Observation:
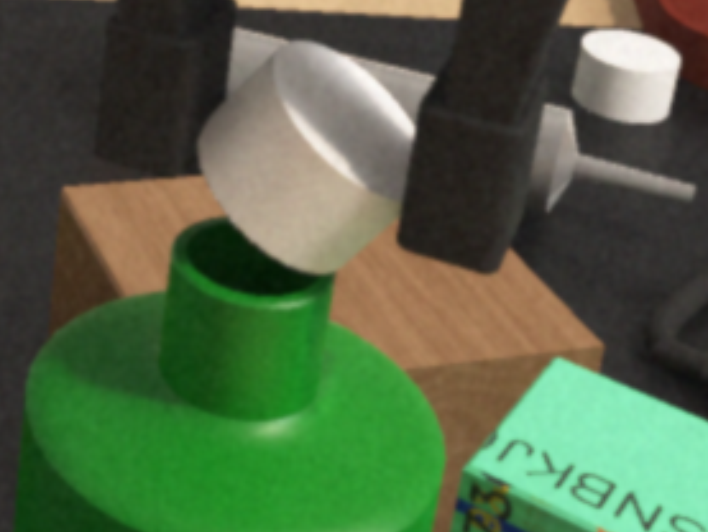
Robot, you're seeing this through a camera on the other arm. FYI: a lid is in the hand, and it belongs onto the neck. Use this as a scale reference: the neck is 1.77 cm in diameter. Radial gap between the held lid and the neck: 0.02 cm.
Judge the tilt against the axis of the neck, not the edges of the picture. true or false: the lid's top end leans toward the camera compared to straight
true
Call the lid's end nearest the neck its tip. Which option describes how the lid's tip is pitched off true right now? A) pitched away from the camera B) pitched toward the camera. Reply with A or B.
A
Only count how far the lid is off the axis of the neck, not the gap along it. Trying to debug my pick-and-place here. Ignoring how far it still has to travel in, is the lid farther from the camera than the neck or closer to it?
Farther
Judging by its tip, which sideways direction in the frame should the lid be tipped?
Right
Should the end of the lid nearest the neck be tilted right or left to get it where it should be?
right
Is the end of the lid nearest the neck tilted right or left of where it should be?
left
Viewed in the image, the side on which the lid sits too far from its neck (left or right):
Right
